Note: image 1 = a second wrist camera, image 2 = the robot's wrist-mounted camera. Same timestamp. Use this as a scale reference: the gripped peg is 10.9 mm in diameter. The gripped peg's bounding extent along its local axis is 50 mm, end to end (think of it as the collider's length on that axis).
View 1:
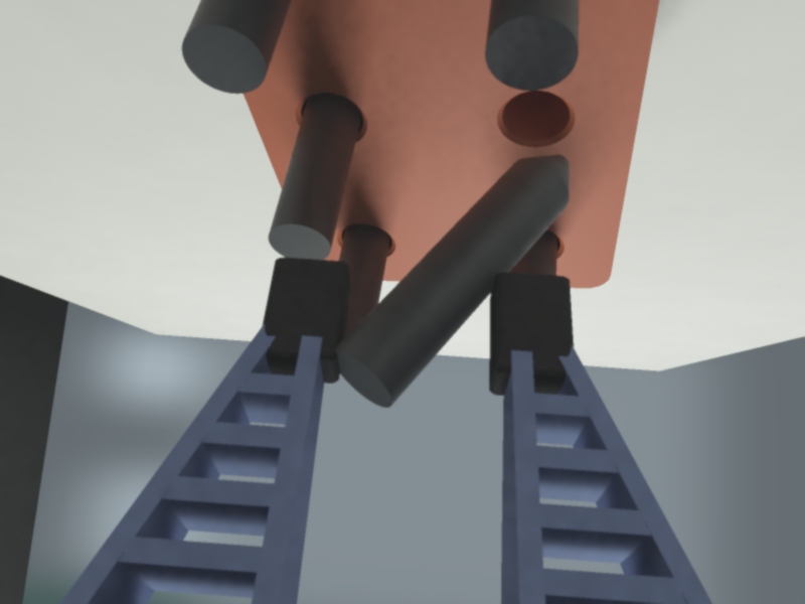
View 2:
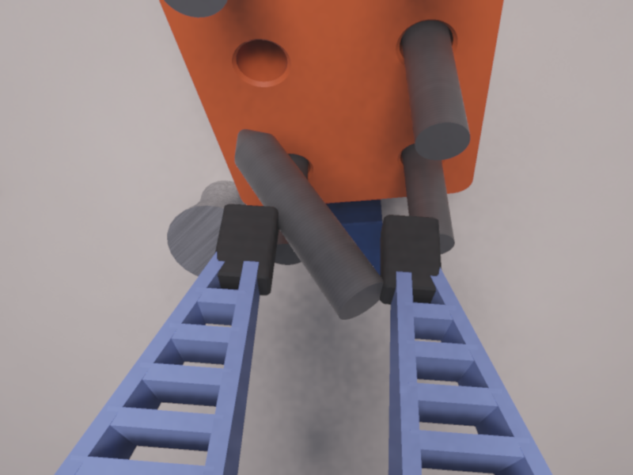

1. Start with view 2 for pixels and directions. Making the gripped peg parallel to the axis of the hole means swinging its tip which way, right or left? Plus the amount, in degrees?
30.6° right
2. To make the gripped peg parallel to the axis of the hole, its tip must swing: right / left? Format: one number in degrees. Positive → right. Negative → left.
30.6
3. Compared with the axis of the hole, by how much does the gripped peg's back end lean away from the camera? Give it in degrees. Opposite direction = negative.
-6.2
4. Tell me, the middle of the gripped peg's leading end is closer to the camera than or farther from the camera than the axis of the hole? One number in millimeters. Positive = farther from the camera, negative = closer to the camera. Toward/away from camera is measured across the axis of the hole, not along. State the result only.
7
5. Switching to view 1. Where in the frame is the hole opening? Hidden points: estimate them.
(535, 119)
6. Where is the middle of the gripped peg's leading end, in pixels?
(561, 162)
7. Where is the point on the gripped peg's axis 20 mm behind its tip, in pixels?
(490, 239)
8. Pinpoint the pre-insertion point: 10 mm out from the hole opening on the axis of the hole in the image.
(533, 160)
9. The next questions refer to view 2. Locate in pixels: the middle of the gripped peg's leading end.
(243, 134)
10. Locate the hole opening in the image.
(261, 64)
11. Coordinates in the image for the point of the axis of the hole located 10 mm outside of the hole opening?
(258, 93)
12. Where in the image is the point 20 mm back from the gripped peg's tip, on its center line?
(285, 192)
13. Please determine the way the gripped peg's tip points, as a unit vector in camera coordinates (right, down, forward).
[-0.51, -0.72, 0.47]
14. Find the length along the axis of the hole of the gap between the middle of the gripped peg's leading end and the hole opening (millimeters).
16
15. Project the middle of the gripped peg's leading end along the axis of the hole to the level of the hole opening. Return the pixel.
(248, 86)
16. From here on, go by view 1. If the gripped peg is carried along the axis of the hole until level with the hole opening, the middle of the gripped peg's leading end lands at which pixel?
(563, 93)
